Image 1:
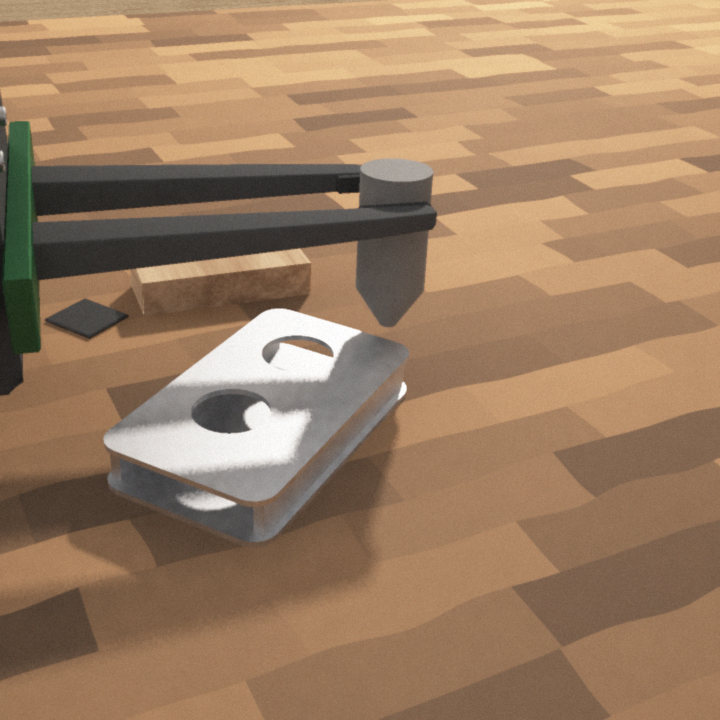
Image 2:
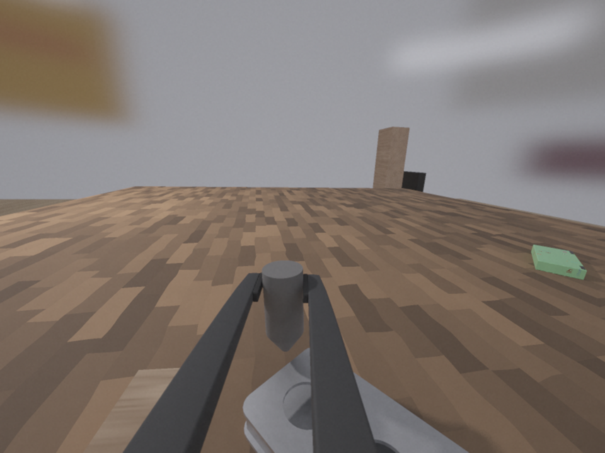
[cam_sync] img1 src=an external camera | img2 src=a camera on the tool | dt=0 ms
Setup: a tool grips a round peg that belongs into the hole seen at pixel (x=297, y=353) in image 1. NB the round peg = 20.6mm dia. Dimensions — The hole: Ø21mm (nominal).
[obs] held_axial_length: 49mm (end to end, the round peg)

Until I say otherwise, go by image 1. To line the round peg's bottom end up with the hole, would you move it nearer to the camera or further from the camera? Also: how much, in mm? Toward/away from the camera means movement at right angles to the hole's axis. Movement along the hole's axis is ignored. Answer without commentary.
Nearer, 19.7 mm

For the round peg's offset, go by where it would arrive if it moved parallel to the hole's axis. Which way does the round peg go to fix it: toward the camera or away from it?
Toward the camera, 19.7 mm.

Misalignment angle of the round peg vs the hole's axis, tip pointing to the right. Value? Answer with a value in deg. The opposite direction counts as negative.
1

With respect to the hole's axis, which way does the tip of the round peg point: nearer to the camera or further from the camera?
Nearer

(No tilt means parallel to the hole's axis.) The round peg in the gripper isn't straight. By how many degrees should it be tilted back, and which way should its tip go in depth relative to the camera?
2°, tip away from the camera
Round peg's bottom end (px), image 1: (387, 323)
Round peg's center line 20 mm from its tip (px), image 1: (391, 263)
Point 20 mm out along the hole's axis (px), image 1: (299, 291)
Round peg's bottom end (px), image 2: (285, 348)
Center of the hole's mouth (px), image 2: (306, 403)
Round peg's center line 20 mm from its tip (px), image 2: (284, 317)
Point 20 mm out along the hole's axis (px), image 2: (308, 366)
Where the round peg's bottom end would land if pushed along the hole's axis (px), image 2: (285, 348)
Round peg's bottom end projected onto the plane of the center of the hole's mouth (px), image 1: (387, 324)
